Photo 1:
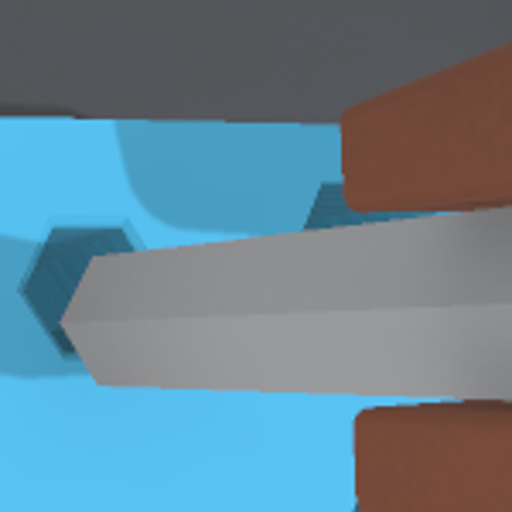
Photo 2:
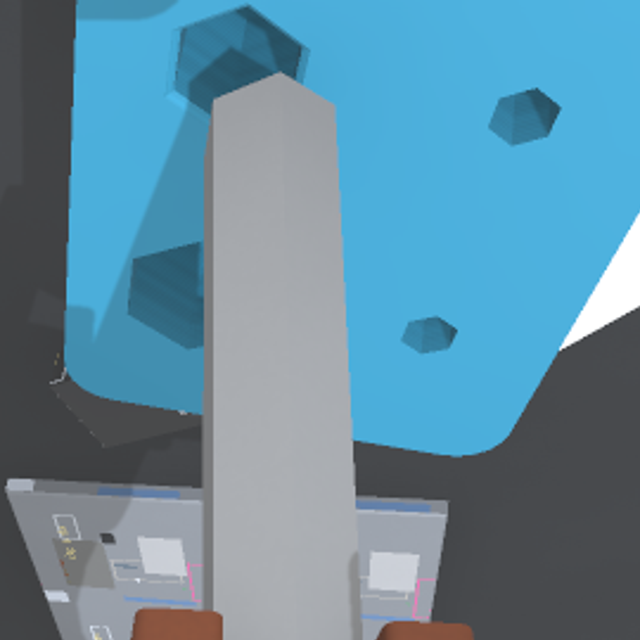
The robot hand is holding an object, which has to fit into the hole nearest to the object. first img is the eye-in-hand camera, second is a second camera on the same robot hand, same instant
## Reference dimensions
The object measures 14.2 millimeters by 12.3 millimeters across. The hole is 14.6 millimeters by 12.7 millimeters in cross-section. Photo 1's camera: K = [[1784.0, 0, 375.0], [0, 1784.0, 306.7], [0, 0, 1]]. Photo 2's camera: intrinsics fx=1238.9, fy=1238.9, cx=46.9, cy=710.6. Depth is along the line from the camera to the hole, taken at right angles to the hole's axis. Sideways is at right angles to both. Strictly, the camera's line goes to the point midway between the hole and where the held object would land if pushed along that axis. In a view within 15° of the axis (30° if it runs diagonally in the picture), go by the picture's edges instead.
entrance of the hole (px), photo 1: (95, 287)
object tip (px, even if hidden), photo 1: (127, 320)
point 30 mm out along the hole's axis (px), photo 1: (232, 226)
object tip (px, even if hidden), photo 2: (267, 127)
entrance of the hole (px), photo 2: (235, 74)
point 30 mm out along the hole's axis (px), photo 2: (193, 292)
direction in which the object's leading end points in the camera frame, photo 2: [0.05, -0.92, 0.39]
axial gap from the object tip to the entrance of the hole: 6.8 mm
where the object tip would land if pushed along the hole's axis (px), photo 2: (275, 81)
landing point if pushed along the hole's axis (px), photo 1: (99, 330)
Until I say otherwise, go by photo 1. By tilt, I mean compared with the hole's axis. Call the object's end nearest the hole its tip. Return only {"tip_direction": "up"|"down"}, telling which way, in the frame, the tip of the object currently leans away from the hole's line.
{"tip_direction": "up"}
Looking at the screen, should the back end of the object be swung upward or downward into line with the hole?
upward
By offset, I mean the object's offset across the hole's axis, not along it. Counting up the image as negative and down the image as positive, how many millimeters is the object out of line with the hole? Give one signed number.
+4.1 mm
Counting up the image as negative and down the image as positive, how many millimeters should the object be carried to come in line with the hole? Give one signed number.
-4.1 mm
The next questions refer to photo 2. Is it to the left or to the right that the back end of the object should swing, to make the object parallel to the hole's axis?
left
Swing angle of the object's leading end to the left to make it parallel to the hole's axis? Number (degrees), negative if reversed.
-8.1
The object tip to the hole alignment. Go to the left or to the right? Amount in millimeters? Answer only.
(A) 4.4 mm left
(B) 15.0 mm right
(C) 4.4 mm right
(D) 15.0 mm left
A
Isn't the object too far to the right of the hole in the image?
Yes
